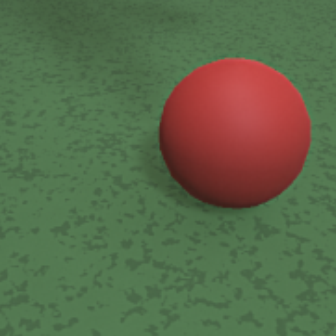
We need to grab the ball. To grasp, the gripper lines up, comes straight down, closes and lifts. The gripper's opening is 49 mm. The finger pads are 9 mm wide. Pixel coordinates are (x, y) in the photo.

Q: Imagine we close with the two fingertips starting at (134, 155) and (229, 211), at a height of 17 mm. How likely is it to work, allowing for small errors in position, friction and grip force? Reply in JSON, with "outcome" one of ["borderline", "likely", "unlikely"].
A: {"outcome": "unlikely"}
